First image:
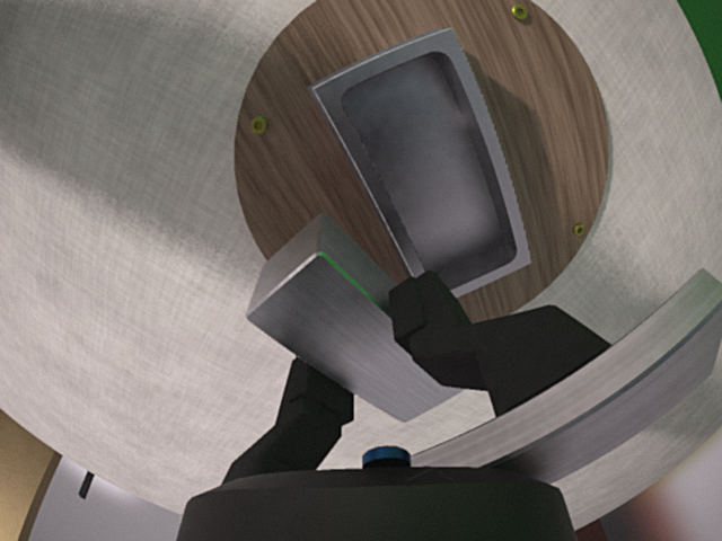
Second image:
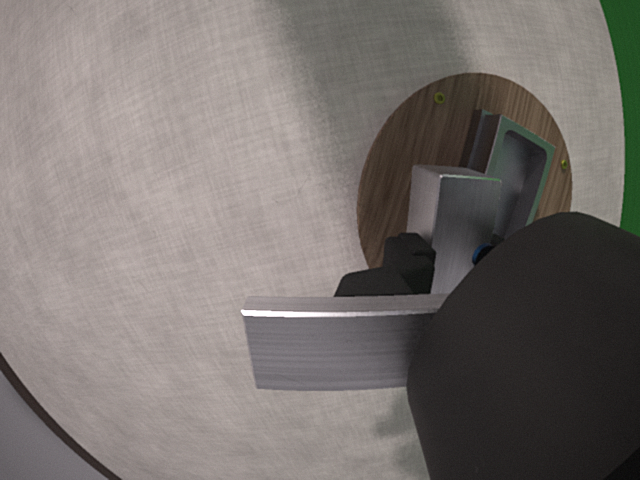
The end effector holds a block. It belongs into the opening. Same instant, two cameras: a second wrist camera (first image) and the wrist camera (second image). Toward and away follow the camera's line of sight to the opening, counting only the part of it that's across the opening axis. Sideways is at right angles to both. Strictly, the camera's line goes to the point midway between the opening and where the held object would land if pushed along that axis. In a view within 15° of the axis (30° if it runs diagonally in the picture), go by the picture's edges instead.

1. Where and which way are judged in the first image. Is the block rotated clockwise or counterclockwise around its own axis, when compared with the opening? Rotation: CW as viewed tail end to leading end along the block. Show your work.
Across its leading end, its midline runs from [336, 327] to [395, 285]
Matched to the opening, that would run from [331, 322] to [400, 291]
So it's rolled about 14° counterclockwise
Final answer: counterclockwise
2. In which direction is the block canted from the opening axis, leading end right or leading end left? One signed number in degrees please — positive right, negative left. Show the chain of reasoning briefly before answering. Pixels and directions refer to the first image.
Leading end at [365, 307]
20 mm back along its center line: [371, 356]
If it were straight, that would be at [368, 356]
The difference has a component of 2.9 px right
At about 4.03 px/mm, that's 2.9 / 4.03 = 0.7 mm
Its tail end leans asin(0.7 / 20) = 2° that way, so its leading end points left
Final answer: -2
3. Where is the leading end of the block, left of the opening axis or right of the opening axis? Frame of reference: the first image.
left
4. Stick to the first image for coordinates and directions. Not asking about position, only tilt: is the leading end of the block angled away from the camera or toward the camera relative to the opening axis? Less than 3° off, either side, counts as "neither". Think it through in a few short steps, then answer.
If it were straight, the block would be seen about 37° from end-on
It's seen about 38° from end-on
Its tail end leans 38 - 37 = 1° away from the camera, so its leading end points toward the camera
Final answer: neither
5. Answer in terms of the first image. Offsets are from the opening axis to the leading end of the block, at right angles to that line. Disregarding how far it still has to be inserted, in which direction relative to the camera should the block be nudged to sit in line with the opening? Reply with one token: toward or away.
toward
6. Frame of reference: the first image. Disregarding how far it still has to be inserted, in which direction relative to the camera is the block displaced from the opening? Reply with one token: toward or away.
away
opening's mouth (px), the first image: [444, 184]
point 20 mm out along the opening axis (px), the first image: [470, 210]
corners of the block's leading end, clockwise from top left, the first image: [263, 267], [323, 212], [447, 337], [393, 372]
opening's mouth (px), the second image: [508, 208]
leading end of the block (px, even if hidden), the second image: [432, 241]
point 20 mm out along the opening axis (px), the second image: [537, 222]
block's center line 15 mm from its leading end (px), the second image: [449, 257]
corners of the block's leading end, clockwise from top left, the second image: [413, 165], [467, 169], [443, 301], [396, 305]
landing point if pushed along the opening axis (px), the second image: [429, 238]
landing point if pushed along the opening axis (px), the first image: [364, 299]
